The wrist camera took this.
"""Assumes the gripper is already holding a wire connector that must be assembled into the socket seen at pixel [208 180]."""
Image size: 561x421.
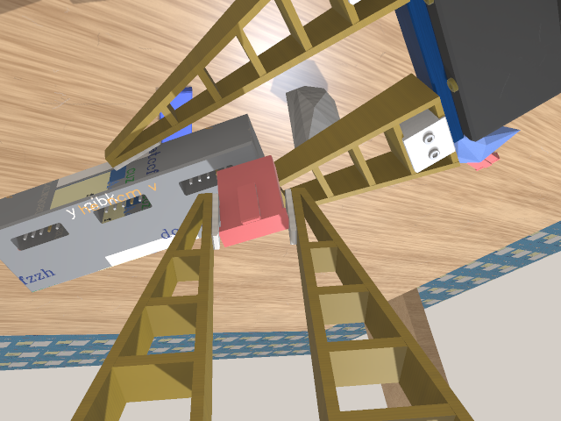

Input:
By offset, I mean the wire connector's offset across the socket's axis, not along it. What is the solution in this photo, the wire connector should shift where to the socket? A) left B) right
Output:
A

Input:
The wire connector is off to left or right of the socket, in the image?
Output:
Right

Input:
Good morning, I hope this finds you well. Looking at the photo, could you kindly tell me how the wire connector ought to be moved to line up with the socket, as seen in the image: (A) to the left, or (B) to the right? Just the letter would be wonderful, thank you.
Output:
A

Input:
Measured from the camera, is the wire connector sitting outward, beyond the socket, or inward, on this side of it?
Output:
Inward

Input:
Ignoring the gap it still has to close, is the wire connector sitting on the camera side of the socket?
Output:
Yes

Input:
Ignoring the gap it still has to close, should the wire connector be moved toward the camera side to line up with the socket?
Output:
No

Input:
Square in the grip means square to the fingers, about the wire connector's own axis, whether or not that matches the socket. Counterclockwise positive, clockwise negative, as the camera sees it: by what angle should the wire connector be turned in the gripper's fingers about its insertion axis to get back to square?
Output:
-15°

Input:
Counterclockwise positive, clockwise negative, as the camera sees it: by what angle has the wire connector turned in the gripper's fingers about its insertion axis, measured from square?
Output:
15°
